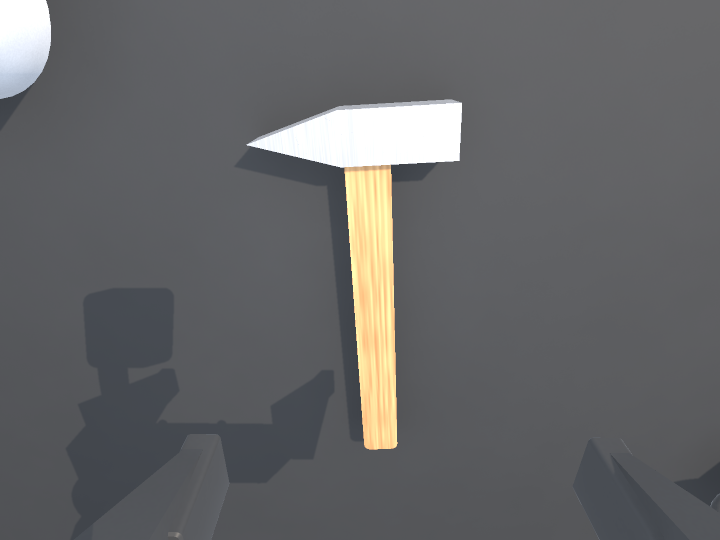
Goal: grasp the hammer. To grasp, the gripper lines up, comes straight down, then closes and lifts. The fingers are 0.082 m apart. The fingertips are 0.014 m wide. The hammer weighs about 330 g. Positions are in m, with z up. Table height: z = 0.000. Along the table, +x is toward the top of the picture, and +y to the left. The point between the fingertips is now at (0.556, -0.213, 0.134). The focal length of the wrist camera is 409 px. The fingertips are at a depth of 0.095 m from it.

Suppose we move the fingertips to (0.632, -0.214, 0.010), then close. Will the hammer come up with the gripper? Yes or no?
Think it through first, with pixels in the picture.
Open fingertips: (291, 84) and (484, 86)
Their height above the table: 0.010 m
Way in: clear.
The fingers overlap it by 0.013 m from their tips.
They meet a corner or a slope.
That's too steep for friction to hold.
Answer: No

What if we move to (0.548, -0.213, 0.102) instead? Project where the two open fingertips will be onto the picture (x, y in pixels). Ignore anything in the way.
(260, 391) and (524, 393)

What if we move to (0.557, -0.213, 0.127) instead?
(234, 433) and (565, 436)

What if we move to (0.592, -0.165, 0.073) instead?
(121, 225) and (369, 227)

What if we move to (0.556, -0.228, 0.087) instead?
(312, 339) and (556, 342)

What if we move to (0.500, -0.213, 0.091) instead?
(279, 466) and (492, 468)

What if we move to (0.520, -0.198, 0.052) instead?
(257, 360) and (439, 362)

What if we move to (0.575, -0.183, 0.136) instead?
(65, 406) and (458, 409)
